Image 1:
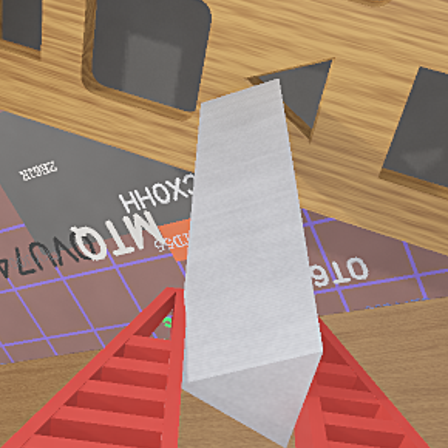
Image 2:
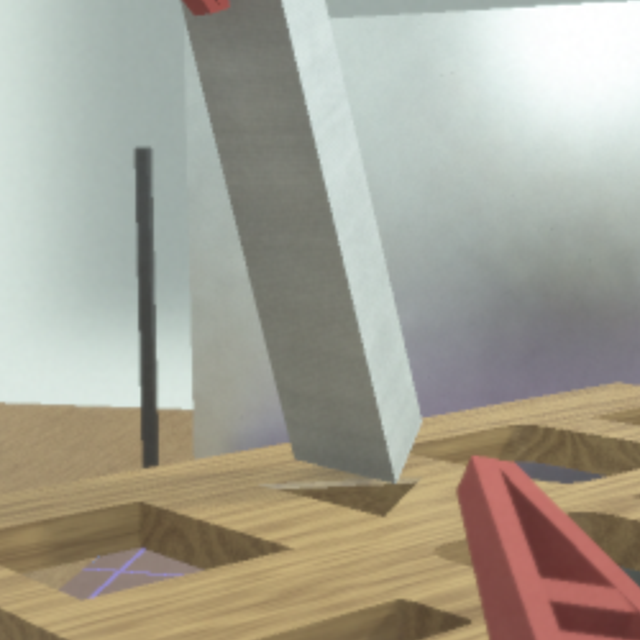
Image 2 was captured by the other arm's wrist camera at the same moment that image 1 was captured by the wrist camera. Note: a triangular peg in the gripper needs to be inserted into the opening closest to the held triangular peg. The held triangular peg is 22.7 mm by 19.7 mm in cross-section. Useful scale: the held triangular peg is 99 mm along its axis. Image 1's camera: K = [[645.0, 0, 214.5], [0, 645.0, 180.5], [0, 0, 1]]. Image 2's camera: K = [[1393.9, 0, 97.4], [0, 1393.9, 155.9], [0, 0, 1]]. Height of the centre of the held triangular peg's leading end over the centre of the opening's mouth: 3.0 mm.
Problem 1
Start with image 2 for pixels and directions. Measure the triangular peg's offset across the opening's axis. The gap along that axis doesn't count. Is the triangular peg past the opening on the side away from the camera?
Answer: Yes

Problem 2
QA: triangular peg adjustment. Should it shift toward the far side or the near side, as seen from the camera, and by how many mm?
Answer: Near side, 13.7 mm

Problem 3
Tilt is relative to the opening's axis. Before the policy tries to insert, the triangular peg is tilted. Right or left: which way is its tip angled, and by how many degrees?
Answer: Right, 11.2 degrees

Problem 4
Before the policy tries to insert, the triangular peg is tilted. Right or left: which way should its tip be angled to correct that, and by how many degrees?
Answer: Left, 11.2 degrees

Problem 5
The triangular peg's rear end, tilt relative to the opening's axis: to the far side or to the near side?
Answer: near side

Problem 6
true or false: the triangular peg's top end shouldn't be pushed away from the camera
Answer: false

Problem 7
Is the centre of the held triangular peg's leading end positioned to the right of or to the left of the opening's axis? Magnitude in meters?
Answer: right, 0.0026 m

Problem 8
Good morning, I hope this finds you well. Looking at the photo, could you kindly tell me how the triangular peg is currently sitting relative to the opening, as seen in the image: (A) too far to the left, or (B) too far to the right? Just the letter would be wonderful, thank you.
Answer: B
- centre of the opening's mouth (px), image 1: (295,94)
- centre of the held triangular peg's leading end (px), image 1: (246,111)
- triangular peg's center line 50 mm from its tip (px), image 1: (252,213)
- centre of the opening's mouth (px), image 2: (354,492)
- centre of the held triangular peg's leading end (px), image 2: (370,454)
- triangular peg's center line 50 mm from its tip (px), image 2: (300,163)
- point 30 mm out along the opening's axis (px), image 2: (349,297)
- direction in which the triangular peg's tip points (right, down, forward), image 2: [0.25, 0.95, 0.17]
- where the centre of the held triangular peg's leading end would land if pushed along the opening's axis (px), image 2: (370,472)
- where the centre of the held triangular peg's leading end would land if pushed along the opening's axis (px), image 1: (249,107)

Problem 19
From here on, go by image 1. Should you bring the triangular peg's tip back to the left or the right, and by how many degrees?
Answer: The right, 16.4°

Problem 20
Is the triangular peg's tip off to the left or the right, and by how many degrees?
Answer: The left, 16.4°
